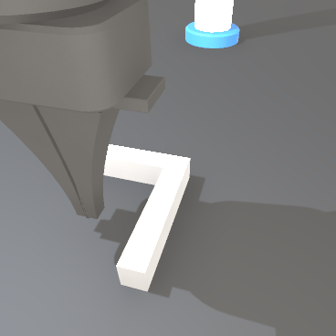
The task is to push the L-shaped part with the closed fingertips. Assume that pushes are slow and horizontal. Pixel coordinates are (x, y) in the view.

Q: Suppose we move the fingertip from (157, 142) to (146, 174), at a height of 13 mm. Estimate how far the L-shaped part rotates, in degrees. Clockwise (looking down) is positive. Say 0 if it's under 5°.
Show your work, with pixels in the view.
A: In the view, it goes mostly down.
The center of mass is at (142, 188).
The push's line passes through the center of mass.
Pushing down, through the center of mass, slides it with almost no turn.
Answer: 0
